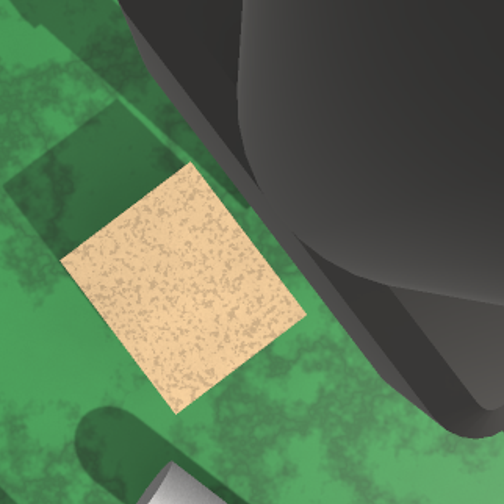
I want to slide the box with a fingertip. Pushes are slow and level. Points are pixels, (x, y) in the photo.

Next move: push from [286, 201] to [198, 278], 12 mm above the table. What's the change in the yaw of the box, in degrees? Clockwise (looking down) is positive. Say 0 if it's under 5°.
0
